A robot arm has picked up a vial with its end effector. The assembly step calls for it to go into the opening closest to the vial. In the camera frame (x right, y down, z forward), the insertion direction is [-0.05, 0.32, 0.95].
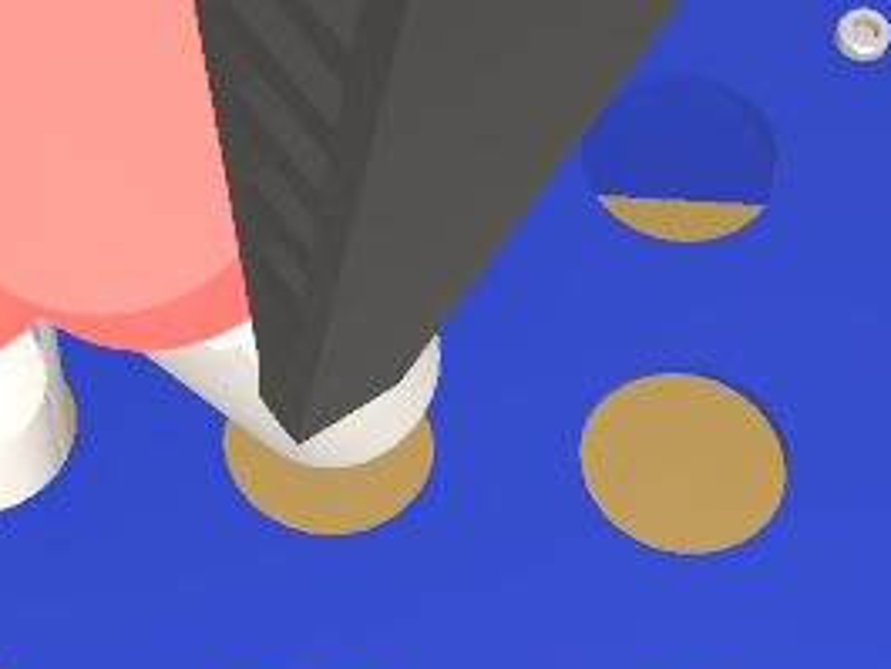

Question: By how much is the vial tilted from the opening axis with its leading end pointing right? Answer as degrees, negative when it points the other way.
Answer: +11.3

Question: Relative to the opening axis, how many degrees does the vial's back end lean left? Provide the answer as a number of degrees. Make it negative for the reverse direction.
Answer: +11.3

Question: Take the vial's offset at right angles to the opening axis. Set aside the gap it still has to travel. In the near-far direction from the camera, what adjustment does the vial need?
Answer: Move it farther from the camera.

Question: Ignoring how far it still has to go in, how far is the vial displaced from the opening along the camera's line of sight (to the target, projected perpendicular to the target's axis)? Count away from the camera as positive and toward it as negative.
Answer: -4.1 mm

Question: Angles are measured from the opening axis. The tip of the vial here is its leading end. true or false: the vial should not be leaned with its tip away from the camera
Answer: true

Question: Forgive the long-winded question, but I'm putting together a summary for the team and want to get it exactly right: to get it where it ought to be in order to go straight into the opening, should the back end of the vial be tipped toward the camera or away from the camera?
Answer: Away
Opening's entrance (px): [329, 438]
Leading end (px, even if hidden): [334, 361]
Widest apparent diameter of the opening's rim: 211 px
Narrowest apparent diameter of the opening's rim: 187 px
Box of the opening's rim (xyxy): [223, 345, 434, 534]
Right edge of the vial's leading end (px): [430, 366]
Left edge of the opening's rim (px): [224, 429]
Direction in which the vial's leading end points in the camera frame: [0.17, 0.00, 0.99]
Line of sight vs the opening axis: 28.2°
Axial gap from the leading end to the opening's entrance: 23.2 mm
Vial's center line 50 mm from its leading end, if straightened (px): [361, 19]
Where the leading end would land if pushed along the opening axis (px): [325, 473]
